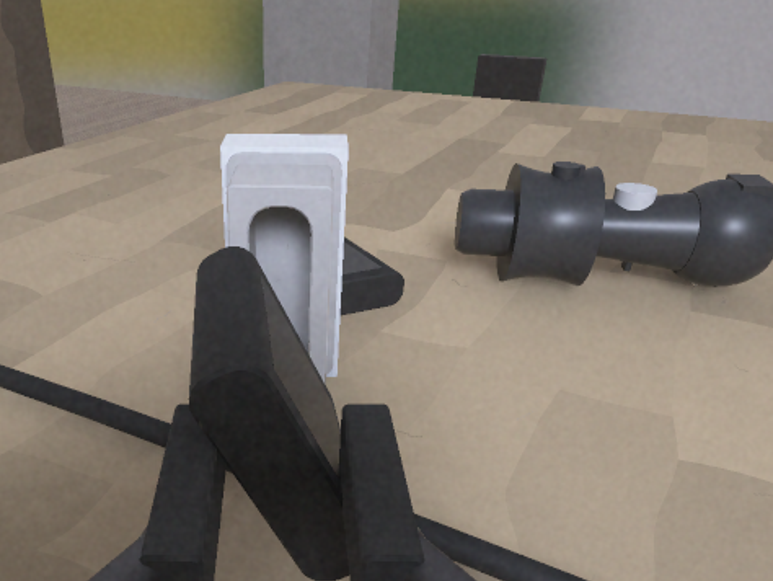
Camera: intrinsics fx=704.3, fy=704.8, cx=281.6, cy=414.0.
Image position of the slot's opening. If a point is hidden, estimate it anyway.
(279, 304)

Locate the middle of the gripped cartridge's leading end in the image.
(269, 343)

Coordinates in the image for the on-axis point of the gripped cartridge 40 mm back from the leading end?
(287, 479)

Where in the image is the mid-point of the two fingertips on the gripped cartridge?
(282, 440)

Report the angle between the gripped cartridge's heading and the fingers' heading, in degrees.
4 deg

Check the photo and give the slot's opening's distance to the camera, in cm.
15.2 cm

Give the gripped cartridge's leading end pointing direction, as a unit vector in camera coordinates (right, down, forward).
[-0.08, -0.55, 0.83]

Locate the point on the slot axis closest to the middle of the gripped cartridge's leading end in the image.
(273, 358)

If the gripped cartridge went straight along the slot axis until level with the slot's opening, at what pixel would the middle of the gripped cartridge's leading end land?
(276, 291)

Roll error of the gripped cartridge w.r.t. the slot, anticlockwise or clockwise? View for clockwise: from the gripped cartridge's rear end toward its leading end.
anticlockwise

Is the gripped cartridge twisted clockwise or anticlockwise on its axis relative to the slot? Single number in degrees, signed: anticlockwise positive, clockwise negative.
26

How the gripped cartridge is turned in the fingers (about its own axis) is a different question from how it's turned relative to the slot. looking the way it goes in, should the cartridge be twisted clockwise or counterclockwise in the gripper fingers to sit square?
clockwise

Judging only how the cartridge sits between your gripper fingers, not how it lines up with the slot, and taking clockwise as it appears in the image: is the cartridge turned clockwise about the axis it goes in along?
No

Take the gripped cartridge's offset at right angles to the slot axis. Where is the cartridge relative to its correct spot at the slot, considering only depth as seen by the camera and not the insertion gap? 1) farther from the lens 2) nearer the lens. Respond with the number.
2
